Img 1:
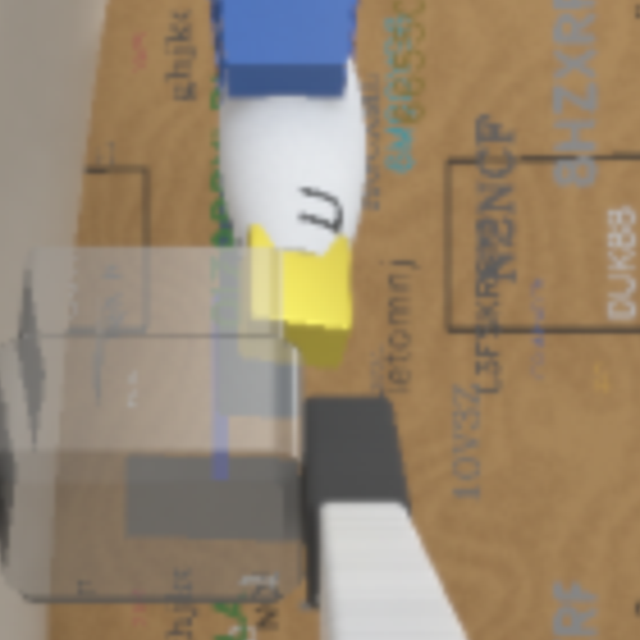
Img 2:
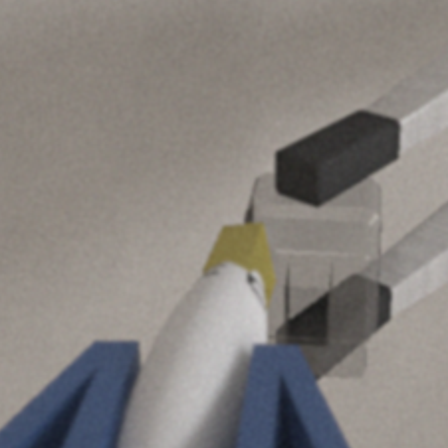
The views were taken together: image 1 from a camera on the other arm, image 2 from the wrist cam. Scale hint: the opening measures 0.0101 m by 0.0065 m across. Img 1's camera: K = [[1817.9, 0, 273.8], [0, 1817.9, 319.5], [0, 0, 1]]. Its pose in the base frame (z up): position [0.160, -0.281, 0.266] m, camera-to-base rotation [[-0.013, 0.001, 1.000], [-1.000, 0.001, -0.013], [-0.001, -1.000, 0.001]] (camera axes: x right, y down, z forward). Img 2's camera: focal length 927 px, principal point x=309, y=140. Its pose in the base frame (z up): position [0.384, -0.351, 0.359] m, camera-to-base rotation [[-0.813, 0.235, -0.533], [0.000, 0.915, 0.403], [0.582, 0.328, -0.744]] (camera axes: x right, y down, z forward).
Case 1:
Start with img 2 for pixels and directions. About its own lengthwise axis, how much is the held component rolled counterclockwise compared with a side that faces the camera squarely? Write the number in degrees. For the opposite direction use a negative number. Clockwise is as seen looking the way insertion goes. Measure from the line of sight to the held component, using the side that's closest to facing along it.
29
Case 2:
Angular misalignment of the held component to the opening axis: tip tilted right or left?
Right
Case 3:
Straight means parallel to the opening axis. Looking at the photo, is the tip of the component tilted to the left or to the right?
To the right.
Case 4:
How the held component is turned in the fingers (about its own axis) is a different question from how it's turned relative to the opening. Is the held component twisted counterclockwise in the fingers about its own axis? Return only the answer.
Yes
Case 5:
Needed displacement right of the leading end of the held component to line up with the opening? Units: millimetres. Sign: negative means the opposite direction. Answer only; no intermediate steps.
9.5
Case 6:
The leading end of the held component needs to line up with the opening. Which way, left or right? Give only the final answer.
Right
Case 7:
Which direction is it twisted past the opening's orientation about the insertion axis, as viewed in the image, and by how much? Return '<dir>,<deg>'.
counterclockwise,10
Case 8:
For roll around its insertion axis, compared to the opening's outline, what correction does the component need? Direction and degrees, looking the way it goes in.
Clockwise 10°
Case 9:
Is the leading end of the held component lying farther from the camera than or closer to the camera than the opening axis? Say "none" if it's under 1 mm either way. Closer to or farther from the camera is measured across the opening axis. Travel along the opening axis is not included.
Closer
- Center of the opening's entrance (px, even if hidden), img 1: x=159, y=312
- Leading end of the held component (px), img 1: x=294, y=343
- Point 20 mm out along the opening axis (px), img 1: x=168, y=149
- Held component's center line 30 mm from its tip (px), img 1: x=292, y=127
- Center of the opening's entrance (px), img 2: x=306, y=316
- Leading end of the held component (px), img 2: x=249, y=252
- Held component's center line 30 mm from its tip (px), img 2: x=197, y=391
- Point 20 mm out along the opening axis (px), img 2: x=293, y=407
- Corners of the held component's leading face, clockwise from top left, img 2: x=223, y=225, x=263, y=221, x=275, y=279, x=236, y=282
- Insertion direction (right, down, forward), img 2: [0.07, -0.39, 0.92]
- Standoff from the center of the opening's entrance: 2.7 mm
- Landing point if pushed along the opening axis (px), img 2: x=252, y=242
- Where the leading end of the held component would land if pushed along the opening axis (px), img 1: x=295, y=366
